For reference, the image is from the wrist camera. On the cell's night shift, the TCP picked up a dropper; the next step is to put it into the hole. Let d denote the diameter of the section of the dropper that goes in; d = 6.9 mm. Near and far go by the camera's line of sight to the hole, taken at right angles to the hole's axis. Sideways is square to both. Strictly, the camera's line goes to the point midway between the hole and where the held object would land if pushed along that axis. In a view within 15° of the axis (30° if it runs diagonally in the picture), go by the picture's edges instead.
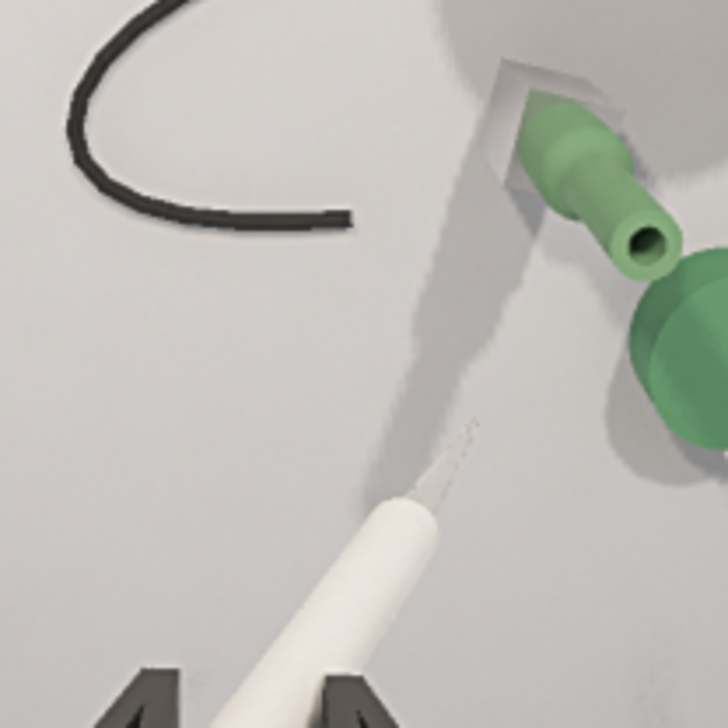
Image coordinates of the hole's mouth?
(647, 246)
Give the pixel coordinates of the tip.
(475, 422)
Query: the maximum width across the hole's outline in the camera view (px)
41
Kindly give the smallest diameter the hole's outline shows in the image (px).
37
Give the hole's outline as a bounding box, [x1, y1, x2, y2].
[627, 226, 667, 265]
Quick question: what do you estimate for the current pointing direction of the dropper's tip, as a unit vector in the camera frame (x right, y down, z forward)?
[0.38, -0.15, 0.91]
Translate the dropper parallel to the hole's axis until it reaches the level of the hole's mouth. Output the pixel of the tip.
(456, 361)
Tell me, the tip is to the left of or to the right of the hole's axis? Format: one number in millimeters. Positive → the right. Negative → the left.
-44.5
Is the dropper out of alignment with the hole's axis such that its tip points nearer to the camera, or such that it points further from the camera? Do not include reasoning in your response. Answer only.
Further
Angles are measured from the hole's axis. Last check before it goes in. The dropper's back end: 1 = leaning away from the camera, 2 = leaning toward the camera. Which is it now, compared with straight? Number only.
2
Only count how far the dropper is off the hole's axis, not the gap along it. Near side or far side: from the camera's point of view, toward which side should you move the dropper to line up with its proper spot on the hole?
Near side
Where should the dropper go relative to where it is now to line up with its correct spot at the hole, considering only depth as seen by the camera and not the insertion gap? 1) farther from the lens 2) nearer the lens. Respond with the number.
2
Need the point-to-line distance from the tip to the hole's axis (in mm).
44.5
